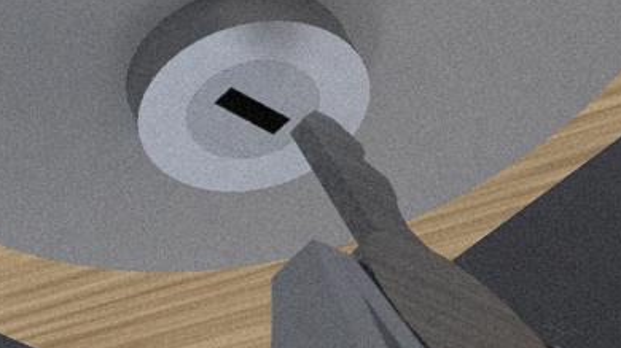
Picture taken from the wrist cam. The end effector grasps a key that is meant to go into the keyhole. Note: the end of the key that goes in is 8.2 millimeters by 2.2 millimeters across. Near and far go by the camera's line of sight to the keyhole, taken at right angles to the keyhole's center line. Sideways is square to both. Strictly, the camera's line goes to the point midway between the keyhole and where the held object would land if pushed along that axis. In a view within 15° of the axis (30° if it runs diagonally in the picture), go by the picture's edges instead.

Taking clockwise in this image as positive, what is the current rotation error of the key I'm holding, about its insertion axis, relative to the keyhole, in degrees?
-3°

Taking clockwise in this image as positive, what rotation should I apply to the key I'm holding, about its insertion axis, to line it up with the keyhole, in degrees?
+3°

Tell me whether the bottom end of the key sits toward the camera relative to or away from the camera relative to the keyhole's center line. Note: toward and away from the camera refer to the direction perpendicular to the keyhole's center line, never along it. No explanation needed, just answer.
Toward

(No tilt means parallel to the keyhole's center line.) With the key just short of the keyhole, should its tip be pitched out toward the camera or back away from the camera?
Out toward the camera

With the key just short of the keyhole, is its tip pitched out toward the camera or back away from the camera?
Back away from the camera

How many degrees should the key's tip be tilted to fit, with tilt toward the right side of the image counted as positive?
4°

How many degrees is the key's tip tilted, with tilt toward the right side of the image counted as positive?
-4°

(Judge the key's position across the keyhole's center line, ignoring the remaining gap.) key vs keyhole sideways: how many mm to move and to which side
5 mm, left

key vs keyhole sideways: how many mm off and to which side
5 mm, right

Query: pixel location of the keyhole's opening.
[252, 110]

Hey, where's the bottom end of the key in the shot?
[317, 122]

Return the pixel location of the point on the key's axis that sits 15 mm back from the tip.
[382, 222]

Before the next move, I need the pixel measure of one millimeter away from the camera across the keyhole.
6.7

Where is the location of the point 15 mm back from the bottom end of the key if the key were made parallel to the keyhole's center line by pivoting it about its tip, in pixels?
[373, 232]

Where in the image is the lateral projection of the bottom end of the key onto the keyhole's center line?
[270, 152]

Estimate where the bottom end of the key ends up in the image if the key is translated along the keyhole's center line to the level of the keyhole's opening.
[296, 81]

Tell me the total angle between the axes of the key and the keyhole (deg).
5
